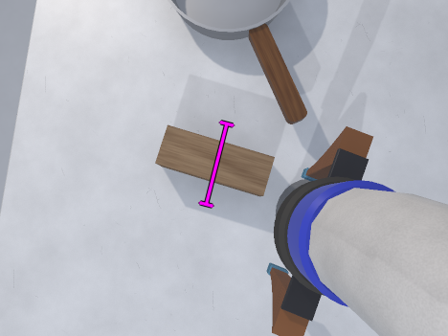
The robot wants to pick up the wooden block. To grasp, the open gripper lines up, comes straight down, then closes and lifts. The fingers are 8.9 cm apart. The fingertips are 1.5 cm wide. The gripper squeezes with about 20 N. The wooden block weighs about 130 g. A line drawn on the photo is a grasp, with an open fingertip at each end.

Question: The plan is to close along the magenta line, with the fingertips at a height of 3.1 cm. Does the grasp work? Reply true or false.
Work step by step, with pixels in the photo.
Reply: Open fingertips: (206, 204) and (226, 123)
Way in: clear.
The fingers overlap it by 1.4 cm from their tips.
Width at the pads: 4.2 cm
Once gripped, the pads press on it head-on.
Weight: about 130 g
Center of mass: (215, 162), 0.2 cm horizontally from the middle of where it's gripped
The pads can hold that.
Answer: true
